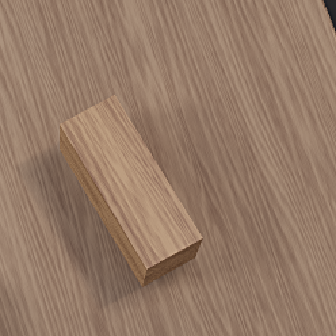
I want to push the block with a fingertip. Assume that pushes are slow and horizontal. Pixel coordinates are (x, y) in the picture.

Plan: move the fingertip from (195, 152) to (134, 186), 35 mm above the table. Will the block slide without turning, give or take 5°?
Yes

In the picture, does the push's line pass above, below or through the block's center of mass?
Through it

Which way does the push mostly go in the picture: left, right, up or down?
left
